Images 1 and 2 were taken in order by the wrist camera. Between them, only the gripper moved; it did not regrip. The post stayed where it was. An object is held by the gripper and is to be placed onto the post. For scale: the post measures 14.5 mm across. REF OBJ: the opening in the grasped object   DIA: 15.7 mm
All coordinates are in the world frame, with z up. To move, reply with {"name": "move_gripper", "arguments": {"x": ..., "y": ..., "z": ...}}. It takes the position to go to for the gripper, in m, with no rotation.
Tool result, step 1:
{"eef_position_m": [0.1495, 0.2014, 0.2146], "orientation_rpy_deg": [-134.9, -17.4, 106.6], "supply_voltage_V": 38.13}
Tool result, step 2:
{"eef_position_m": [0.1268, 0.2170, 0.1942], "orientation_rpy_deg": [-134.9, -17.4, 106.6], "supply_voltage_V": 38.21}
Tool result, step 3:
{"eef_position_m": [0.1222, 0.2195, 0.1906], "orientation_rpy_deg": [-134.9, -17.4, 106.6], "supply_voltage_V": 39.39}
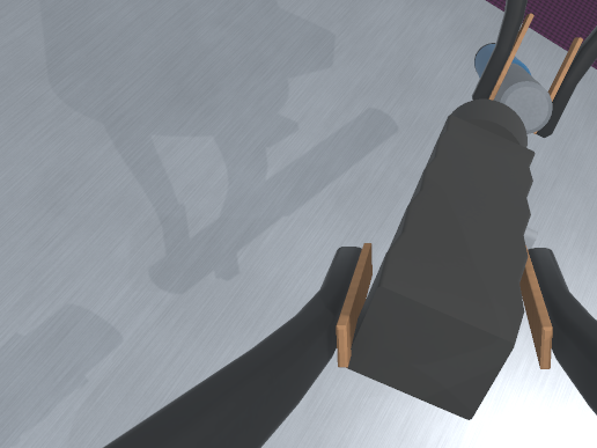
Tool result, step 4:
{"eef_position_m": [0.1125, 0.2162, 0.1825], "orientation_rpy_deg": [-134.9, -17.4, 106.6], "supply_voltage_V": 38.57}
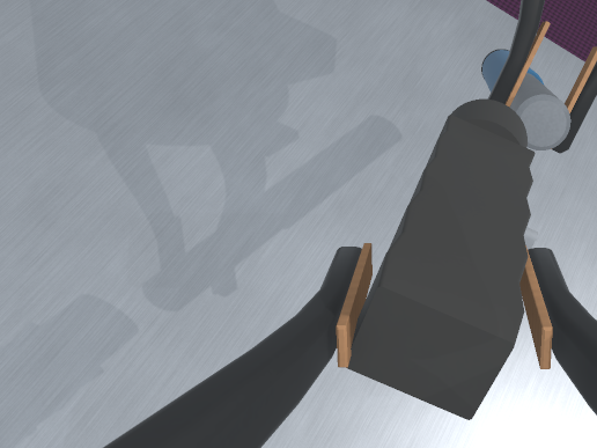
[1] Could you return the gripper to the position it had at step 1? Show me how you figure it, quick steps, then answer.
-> Now at [0.1125, 0.2162, 0.1825]
Move by [0.0370, -0.0148, 0.0321]
x: 0.1125 + 0.0370 = 0.1495
y: 0.2162 - 0.0148 = 0.2014
z: 0.1825 + 0.0321 = 0.2146
Final answer: {"name": "move_gripper", "arguments": {"x": 0.1495, "y": 0.2014, "z": 0.2146}}
